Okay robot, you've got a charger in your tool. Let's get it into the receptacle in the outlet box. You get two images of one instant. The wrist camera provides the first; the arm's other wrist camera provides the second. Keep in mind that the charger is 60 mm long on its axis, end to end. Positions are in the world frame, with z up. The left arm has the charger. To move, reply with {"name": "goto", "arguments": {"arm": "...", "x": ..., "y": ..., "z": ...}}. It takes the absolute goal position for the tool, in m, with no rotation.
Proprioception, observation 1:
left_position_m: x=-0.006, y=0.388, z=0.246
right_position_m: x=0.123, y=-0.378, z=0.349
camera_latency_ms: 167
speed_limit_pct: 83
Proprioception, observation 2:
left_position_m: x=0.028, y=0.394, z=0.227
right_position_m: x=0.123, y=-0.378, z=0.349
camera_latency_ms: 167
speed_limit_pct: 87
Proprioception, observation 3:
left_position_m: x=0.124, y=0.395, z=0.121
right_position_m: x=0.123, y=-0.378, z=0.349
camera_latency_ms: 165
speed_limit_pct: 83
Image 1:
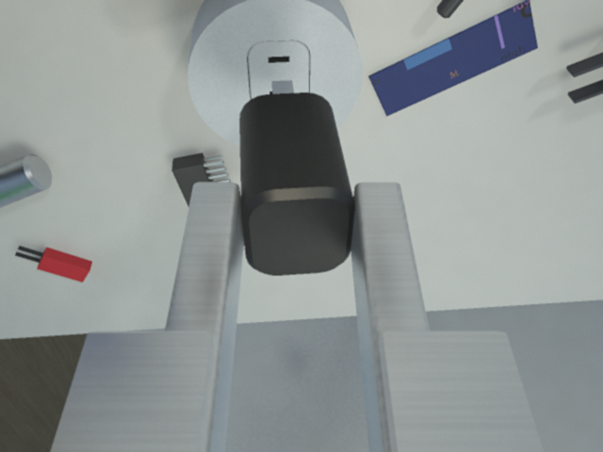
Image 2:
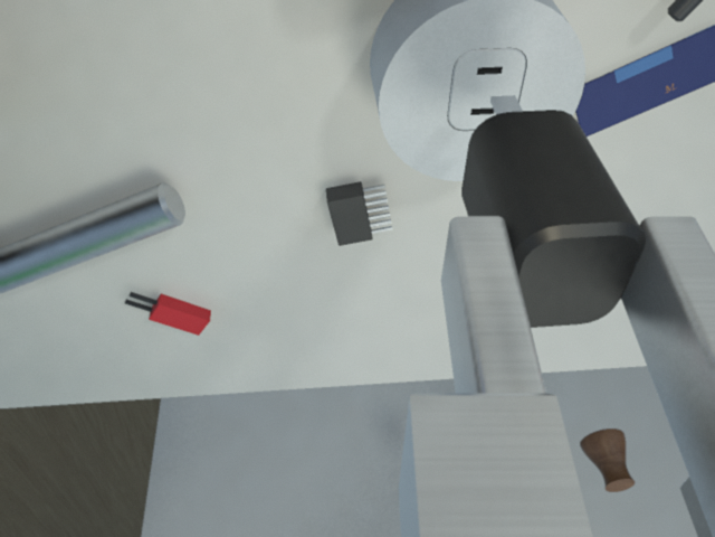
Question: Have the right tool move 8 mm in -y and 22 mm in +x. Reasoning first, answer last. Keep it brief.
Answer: Now at x=0.123, y=-0.378, z=0.349
Move by x=0.022, y=-0.008, z=0.000
x: 0.123 + 0.022 = 0.145
y: -0.378 - 0.008 = -0.386
z: 0.349 + 0.000 = 0.349
Answer: {"name": "goto", "arguments": {"arm": "right", "x": 0.145, "y": -0.386, "z": 0.349}}
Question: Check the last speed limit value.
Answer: 83%
